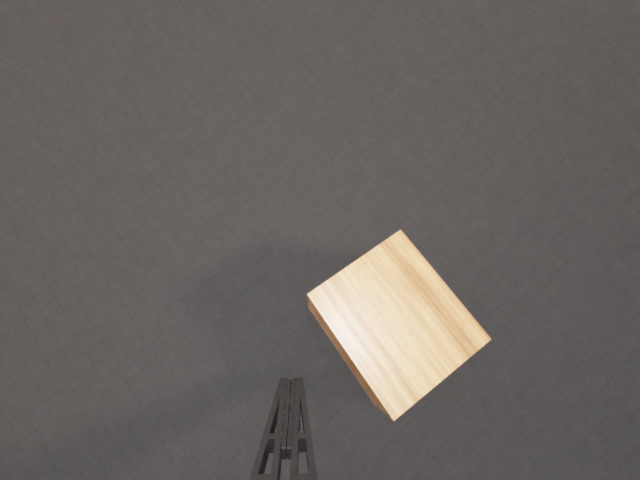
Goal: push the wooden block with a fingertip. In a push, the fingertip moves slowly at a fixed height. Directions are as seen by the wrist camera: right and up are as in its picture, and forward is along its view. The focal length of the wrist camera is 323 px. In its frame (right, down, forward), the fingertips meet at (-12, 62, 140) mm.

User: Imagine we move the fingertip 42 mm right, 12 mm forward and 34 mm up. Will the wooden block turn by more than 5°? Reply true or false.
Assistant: true

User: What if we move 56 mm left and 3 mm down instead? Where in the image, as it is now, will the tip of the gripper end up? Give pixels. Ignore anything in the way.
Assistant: (162, 389)

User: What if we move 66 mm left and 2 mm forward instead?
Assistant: (141, 380)
